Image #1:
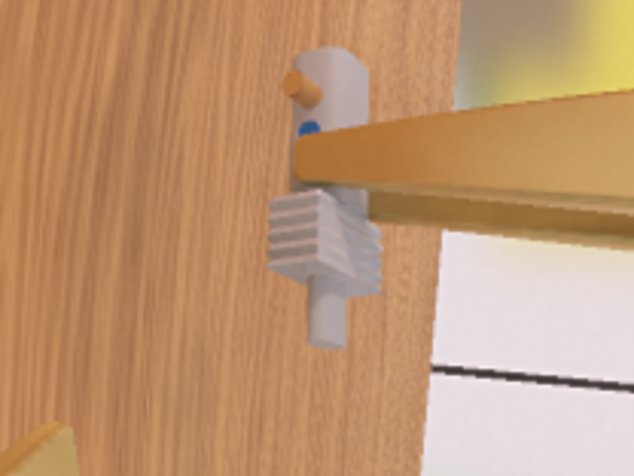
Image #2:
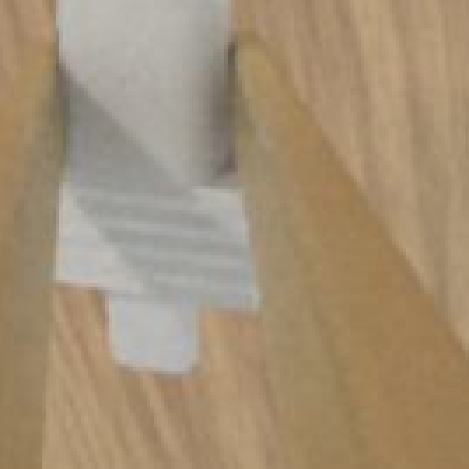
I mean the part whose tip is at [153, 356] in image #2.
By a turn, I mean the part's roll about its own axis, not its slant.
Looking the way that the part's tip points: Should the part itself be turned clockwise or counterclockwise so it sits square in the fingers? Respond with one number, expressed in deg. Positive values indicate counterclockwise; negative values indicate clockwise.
19
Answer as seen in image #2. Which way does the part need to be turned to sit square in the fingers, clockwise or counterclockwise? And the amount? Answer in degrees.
19° counterclockwise
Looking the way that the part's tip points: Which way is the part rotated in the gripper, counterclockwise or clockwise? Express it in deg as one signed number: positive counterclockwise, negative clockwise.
-19
